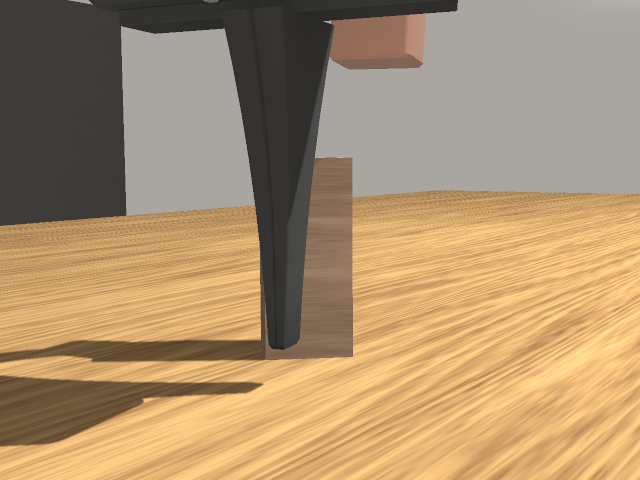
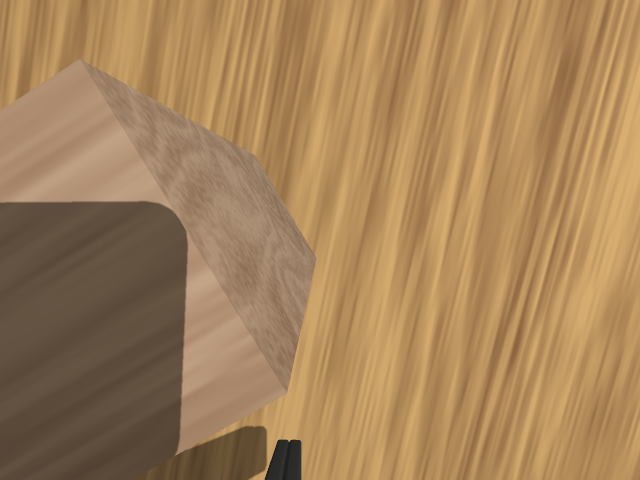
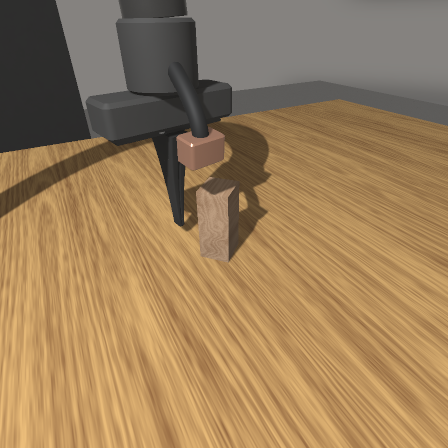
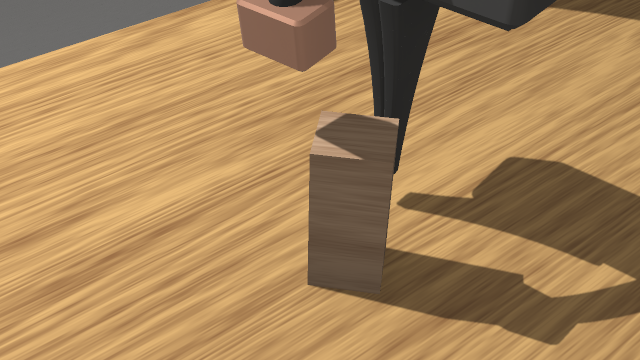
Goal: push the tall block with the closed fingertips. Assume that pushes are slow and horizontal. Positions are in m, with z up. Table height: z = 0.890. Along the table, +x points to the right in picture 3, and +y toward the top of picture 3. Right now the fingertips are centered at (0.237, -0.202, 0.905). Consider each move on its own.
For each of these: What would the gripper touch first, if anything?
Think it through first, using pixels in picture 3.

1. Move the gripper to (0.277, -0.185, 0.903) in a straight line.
Path of the gripper's tip: (179, 224) to (213, 217)
Height above the table: 0.015 m to 0.013 m
Nothing is in the way.
Answer: Nothing

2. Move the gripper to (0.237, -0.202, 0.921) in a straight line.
Path of the gripper's tip: (179, 224) to (177, 212)
Height above the table: 0.015 m to 0.031 m
Nothing is in the way.
Answer: Nothing

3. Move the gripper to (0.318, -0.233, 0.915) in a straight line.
Path of the gripper's tip: (179, 224) to (249, 231)
Height above the table: 0.015 m to 0.025 m
After 0.028 m, a finger hits the tall block at (208, 178).
Answer: The tall block
